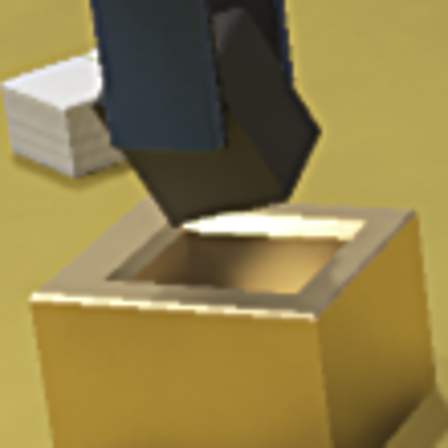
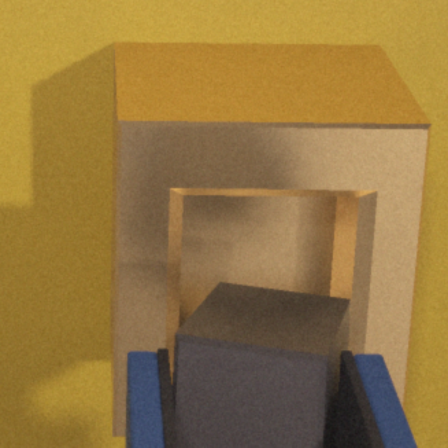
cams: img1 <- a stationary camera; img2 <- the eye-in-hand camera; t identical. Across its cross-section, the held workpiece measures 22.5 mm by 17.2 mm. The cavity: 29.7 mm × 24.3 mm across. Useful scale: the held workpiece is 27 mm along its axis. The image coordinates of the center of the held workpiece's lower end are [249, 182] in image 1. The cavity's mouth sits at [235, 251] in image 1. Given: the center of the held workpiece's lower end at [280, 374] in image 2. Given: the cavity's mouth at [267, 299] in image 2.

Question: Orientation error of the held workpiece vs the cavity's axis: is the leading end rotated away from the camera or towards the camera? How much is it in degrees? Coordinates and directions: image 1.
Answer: Away, 9°
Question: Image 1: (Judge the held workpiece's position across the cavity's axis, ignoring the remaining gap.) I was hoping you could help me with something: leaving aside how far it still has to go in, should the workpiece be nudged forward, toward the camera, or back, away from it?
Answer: back
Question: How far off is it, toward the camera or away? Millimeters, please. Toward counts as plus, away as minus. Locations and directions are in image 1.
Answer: +1.6 mm
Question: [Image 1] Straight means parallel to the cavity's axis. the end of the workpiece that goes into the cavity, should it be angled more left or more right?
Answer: left
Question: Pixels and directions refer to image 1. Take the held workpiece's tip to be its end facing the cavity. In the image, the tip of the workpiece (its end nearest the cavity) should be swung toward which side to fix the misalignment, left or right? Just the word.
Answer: left
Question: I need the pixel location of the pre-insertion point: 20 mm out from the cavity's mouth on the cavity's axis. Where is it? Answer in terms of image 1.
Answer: [219, 135]
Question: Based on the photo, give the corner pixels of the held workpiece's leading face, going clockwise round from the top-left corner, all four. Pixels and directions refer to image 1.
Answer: [211, 164], [319, 138], [289, 202], [179, 227]
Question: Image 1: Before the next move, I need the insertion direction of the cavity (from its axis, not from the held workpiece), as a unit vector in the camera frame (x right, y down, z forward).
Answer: [0.12, 0.93, 0.36]
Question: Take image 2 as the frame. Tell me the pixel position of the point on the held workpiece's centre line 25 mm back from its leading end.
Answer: [246, 442]
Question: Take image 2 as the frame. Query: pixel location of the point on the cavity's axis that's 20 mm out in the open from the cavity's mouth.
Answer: [289, 386]
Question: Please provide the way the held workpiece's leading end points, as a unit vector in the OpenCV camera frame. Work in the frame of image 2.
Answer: [0.30, 0.02, 0.95]
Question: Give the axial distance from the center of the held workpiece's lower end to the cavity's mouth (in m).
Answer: 0.0119 m
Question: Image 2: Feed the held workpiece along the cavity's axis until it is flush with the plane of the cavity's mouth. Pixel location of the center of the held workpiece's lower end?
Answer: [268, 324]
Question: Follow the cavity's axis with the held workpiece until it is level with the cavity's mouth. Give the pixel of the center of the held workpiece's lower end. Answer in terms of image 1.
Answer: [258, 251]
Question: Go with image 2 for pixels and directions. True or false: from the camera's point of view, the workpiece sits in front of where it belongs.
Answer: False
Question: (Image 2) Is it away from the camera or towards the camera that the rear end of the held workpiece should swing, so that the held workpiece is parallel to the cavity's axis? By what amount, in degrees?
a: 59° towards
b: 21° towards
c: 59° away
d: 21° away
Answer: d
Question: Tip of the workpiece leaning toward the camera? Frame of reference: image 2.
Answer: No
